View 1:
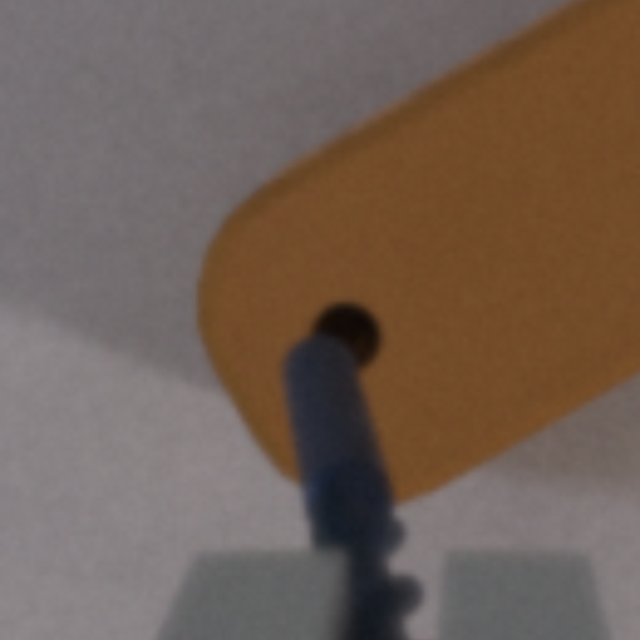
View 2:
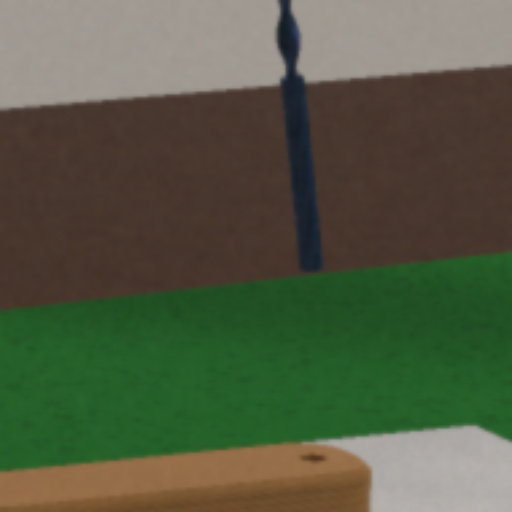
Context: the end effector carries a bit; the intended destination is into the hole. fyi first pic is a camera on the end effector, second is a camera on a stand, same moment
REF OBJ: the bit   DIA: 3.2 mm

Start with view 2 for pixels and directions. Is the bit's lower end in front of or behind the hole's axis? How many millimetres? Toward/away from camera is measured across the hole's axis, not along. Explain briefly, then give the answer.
Leading end at (312, 270), hole at (313, 458)
Gap along the axis ≈ 26.3 mm
Pushed straight in, it lands at (305, 461)
Its miss has a component of 4.1 px toward the viewer
Scale that way ≈ 1.86 px/mm
Offset = 4.1 / 1.86 = 2.2 mm
Answer: In front, 2.2 mm
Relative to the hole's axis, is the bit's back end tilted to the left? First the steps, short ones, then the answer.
Leading end at (312, 270)
30 mm back along its center line: (289, 47)
If it were straight, that would be at (319, 48)
The difference has a component of 29.9 px to the left
At about 7.59 px/mm, that's 29.9 / 7.59 = 3.9 mm
Its back end leans asin(3.9 / 30) = 7° that way, so its leading end points to the right
Answer: Yes
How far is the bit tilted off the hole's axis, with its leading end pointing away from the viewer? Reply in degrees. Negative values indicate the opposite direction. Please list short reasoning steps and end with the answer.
If it were straight, the bit would be seen about 78° from end-on
It's seen about 80° from end-on
Its back end leans 80 - 78 = 2° away from the viewer, so its leading end points toward the viewer
Answer: -2
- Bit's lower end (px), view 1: (318, 370)
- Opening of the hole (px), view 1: (345, 338)
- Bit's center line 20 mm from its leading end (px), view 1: (341, 468)
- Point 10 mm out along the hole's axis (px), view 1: (328, 366)
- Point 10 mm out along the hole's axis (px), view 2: (315, 386)
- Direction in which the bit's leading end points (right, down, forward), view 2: [0.10, 0.98, 0.19]
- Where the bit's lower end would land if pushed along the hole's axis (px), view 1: (363, 295)
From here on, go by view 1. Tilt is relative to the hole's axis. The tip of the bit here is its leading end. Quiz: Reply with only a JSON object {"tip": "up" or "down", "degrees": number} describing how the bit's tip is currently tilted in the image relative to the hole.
{"tip": "up", "degrees": 2}
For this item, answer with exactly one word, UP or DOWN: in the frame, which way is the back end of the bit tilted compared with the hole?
DOWN
